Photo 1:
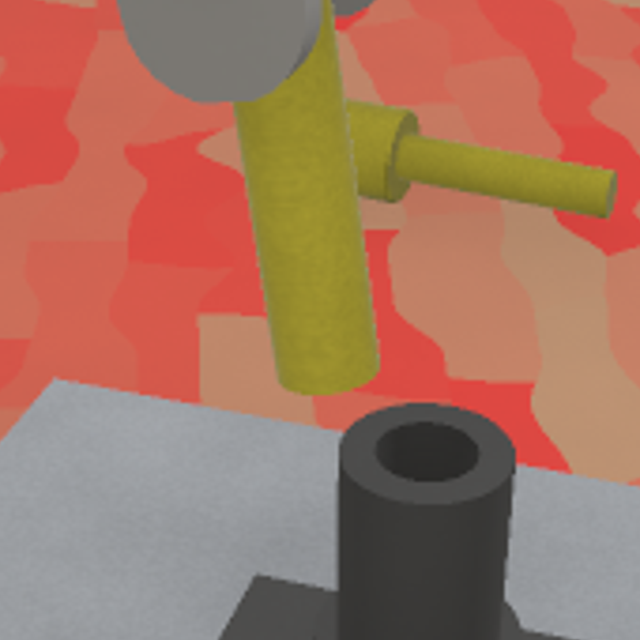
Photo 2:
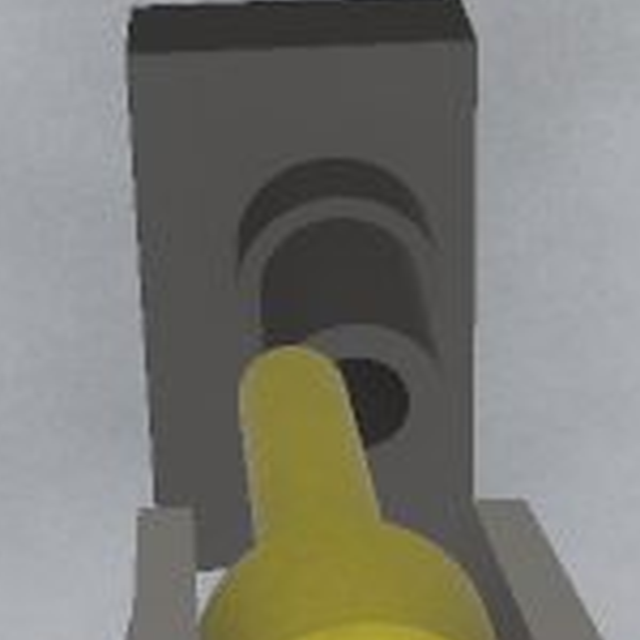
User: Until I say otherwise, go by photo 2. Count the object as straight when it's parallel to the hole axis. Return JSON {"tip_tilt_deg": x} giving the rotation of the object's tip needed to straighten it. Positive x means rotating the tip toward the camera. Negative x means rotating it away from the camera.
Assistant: {"tip_tilt_deg": 8}

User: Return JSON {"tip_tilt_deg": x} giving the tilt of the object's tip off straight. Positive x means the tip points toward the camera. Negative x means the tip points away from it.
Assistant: {"tip_tilt_deg": -8}

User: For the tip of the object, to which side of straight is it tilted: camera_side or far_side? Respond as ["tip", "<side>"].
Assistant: ["tip", "far_side"]

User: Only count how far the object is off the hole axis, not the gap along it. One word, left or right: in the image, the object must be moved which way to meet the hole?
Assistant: right

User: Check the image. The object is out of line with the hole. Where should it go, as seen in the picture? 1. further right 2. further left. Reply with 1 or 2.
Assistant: 1

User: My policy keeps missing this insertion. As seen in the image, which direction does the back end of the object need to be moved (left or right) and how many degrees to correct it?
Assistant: Left, 3 degrees

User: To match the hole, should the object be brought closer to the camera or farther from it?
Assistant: Farther
